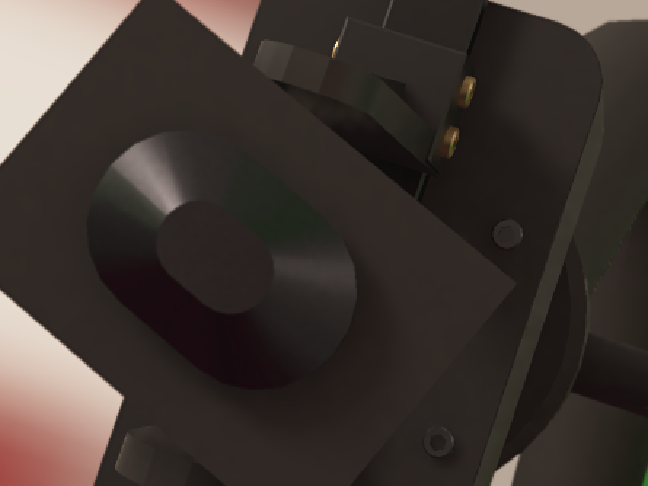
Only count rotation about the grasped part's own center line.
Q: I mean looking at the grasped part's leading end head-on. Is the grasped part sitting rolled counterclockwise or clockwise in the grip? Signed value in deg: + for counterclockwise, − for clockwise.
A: -21
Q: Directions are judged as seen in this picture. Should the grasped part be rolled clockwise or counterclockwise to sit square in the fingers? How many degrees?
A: counterclockwise, 21°
